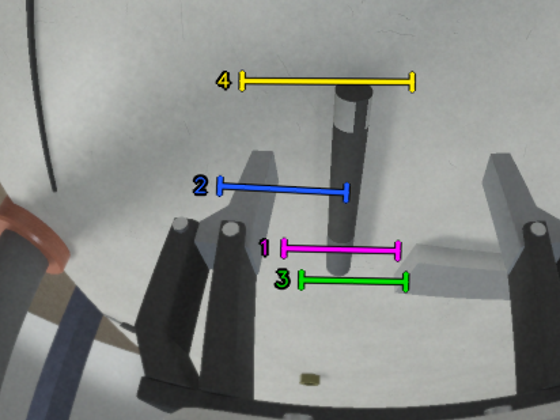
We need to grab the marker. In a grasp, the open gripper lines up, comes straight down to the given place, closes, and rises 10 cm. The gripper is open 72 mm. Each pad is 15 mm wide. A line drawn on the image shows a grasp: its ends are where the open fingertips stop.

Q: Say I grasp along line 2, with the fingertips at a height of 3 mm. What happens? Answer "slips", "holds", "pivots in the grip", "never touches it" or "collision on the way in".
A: collision on the way in
